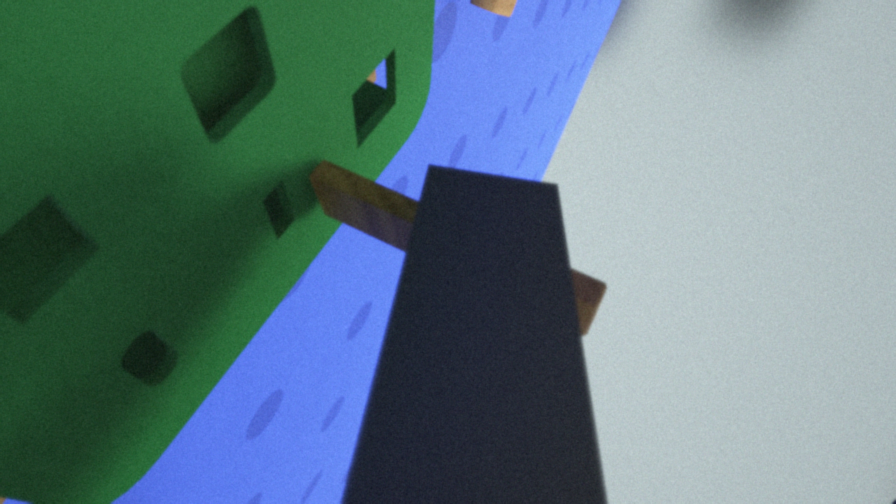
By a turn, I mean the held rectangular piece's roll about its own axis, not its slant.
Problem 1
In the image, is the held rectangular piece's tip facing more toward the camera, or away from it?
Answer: away
